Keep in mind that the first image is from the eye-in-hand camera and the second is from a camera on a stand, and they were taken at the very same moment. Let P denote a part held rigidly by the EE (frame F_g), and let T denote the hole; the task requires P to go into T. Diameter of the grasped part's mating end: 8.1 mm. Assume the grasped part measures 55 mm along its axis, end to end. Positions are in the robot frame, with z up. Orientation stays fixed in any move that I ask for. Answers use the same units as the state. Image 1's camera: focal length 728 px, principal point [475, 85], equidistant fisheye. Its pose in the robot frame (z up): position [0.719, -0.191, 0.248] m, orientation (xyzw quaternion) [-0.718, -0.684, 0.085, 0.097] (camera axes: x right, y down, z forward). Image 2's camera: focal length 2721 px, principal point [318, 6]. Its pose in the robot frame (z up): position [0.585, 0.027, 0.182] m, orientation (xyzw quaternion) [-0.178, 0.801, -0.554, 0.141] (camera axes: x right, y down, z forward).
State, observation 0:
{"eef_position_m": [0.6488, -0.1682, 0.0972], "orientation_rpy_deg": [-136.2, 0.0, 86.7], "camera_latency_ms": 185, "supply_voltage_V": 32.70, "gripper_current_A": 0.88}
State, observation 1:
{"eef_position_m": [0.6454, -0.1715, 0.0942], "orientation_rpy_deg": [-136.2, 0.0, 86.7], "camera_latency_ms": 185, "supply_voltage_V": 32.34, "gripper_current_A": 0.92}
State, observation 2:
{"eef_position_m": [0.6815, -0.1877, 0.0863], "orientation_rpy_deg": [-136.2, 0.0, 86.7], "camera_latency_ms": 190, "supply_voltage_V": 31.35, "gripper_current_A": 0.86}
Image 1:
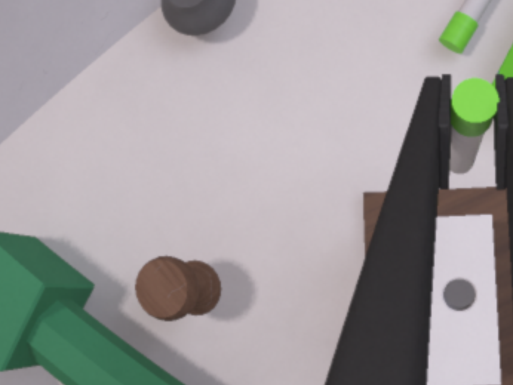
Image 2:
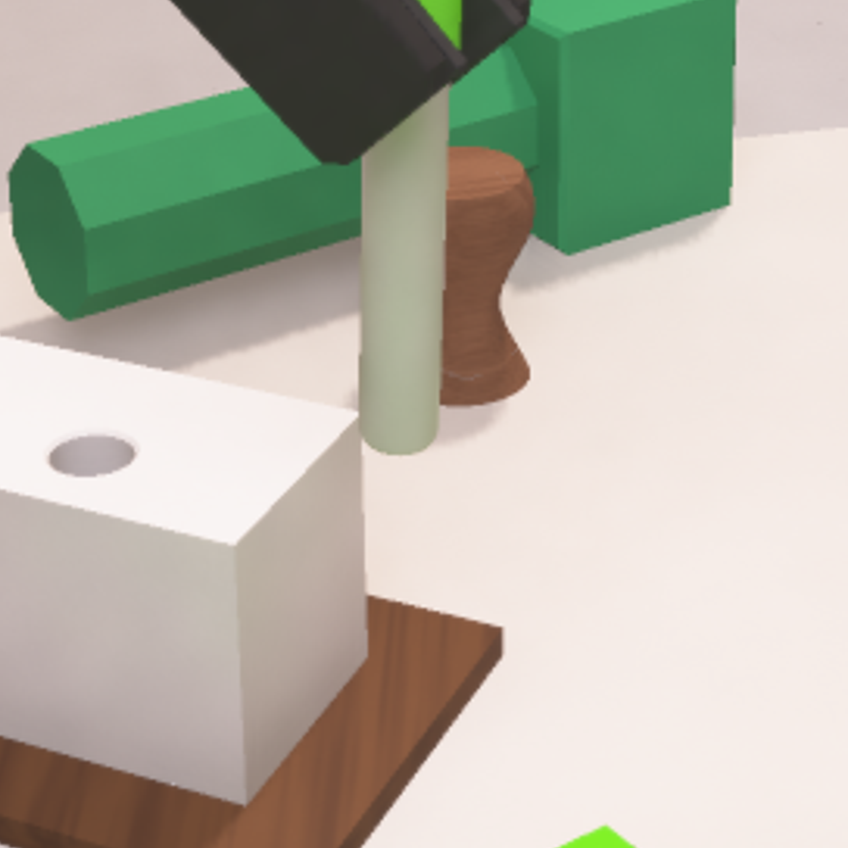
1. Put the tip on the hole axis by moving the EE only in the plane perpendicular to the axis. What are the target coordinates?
[0.7192, -0.1896, 0.0863]
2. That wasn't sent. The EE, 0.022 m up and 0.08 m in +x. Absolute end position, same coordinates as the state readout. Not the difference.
[0.7615, -0.1877, 0.1083]
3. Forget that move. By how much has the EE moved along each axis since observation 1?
[0.0361, -0.0162, -0.0079]
